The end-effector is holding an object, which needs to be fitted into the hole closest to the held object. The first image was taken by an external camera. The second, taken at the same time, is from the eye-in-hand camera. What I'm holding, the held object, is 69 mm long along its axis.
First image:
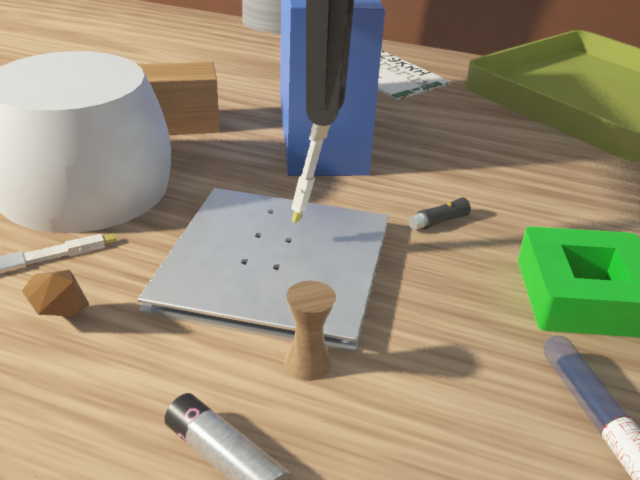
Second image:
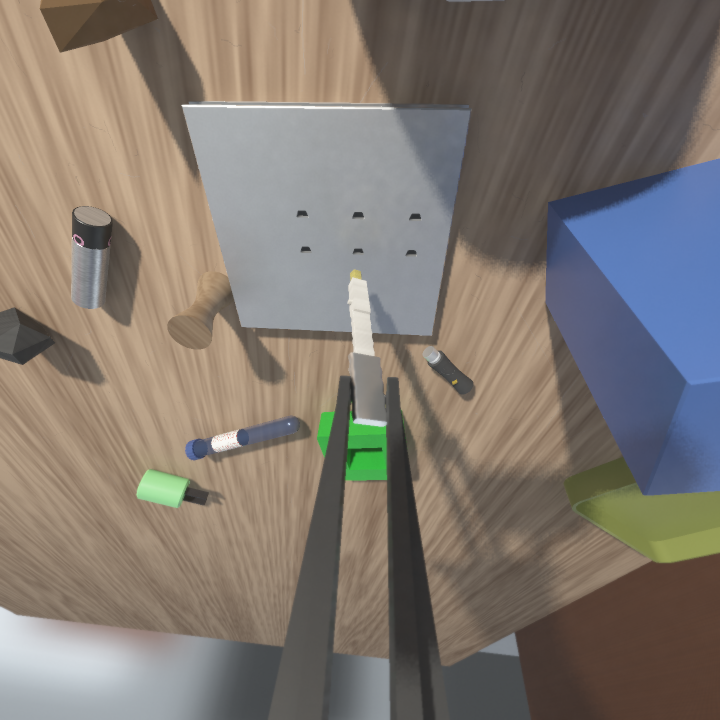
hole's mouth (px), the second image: [358, 251]
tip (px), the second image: [356, 272]
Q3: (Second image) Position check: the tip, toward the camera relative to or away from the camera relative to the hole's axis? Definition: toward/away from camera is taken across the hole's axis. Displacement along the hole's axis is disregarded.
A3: away
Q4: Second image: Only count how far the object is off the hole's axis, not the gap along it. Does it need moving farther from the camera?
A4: No.
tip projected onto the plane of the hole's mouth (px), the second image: [358, 258]
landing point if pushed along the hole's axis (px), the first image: [294, 241]
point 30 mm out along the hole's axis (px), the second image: [352, 289]
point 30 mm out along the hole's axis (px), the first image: [289, 187]
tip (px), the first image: [295, 220]
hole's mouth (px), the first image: [288, 240]
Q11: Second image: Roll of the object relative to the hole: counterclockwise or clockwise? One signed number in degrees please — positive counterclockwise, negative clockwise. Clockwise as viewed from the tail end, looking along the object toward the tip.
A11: -22
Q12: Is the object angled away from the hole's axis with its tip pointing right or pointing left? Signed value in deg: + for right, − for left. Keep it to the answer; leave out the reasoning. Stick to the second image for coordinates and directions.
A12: -9
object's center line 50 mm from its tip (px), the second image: [365, 372]
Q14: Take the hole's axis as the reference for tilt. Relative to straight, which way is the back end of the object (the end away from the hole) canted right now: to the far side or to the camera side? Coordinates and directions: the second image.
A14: Far side
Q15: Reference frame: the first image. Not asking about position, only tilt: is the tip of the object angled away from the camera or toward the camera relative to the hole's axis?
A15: toward
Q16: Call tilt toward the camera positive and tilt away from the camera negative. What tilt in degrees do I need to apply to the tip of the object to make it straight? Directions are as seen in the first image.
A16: -5°
